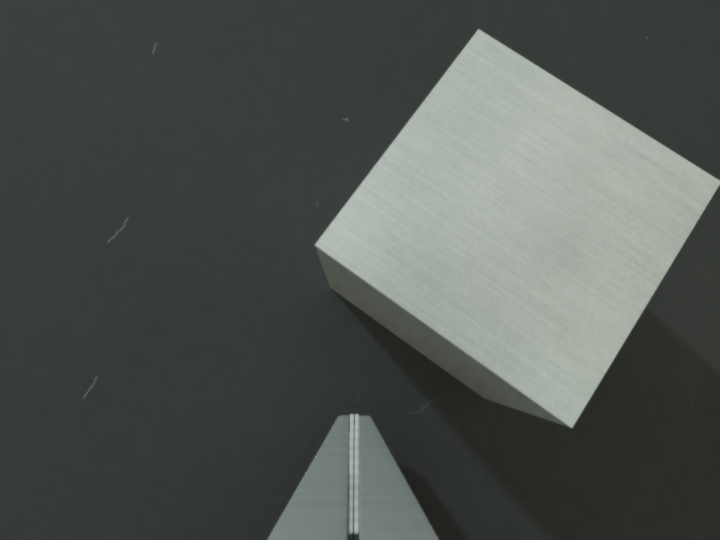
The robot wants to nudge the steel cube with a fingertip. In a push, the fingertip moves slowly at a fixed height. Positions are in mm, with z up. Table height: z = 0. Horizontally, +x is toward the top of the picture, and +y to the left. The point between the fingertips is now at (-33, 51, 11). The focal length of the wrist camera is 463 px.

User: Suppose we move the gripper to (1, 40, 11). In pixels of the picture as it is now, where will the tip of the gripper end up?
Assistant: (399, 292)

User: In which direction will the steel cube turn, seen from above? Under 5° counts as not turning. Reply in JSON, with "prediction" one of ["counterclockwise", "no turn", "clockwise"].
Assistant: {"prediction": "clockwise"}

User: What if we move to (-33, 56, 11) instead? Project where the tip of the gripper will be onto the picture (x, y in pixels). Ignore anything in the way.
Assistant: (335, 421)

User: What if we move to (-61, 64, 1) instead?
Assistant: (306, 528)

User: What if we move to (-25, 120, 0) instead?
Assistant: (111, 389)

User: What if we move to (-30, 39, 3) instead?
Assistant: (401, 405)
